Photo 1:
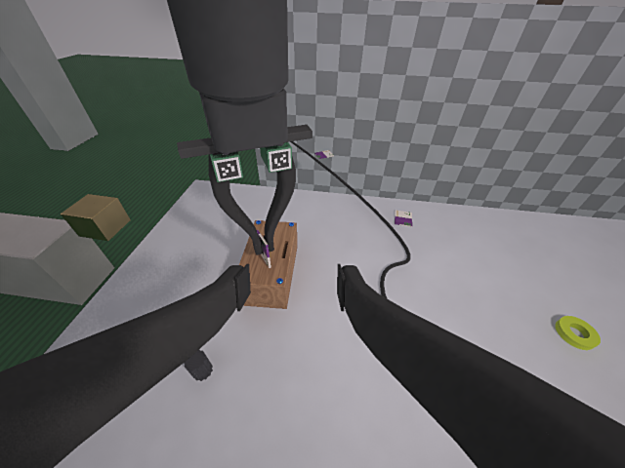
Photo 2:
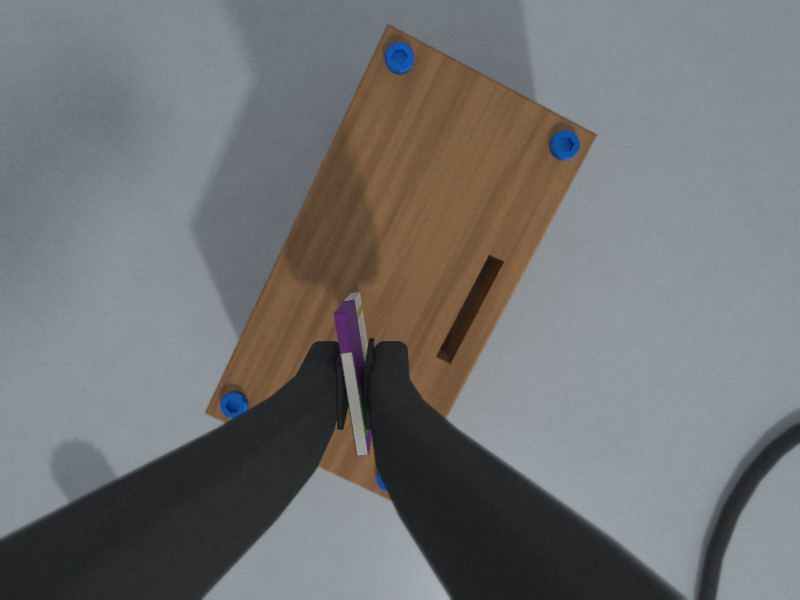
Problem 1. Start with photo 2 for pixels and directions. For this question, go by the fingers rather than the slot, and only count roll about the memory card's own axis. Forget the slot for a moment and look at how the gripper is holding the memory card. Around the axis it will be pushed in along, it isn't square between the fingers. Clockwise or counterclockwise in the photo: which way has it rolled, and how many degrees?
counterclockwise, 8 degrees

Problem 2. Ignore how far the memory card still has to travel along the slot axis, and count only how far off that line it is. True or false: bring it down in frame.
False

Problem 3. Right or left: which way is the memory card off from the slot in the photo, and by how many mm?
Left, 24 mm

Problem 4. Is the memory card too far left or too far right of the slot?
left

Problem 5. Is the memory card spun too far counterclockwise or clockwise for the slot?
Counterclockwise

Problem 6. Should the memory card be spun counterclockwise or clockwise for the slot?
Clockwise

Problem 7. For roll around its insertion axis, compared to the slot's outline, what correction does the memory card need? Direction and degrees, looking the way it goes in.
Clockwise 35°
